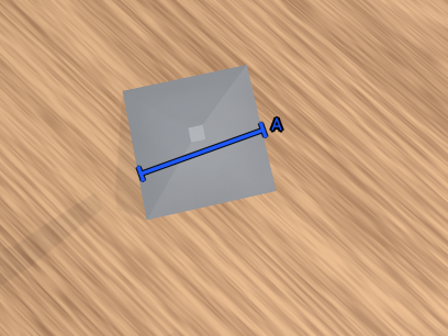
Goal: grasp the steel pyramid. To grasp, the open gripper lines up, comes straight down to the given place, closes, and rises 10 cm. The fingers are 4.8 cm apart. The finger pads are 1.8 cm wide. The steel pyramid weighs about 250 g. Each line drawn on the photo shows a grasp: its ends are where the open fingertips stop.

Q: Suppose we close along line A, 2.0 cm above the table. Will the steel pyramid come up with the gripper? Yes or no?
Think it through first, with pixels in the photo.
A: Open fingertips: (140, 173) and (263, 129)
Way in: clear.
The fingers overlap it by 1.1 cm from their tips.
They meet a corner or a slope.
That's too steep for friction to hold.
Answer: No
